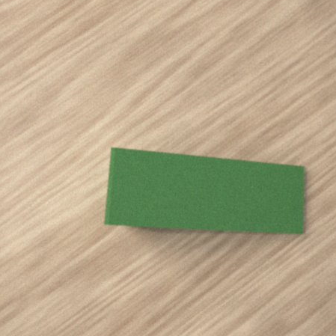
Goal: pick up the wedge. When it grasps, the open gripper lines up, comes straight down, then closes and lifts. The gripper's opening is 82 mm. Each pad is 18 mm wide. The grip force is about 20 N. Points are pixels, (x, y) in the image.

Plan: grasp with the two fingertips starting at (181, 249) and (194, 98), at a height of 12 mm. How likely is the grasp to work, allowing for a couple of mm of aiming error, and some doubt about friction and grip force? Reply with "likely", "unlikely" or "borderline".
likely
